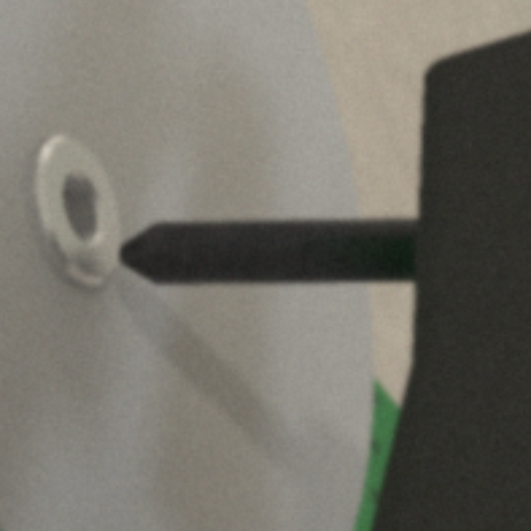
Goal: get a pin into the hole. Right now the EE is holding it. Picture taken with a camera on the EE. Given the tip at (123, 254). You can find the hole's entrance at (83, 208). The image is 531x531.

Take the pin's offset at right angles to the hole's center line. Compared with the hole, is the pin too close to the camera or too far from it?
Too far
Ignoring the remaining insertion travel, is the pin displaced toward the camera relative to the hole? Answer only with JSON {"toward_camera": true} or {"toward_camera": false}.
{"toward_camera": false}
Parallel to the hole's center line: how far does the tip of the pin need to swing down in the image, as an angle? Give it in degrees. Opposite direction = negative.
14.1
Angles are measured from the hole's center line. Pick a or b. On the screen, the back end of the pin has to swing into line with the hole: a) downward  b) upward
b
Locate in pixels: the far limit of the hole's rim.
(99, 203)
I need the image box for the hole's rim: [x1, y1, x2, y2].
[65, 175, 101, 241]
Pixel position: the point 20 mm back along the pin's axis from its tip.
(388, 249)
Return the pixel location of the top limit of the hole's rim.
(74, 175)
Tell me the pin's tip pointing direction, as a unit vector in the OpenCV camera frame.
[-0.96, 0.06, 0.27]
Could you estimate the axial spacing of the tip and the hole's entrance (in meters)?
0.0012 m
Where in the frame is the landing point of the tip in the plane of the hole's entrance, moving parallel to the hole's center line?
(108, 258)
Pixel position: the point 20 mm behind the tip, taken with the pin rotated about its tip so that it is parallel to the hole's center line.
(376, 179)
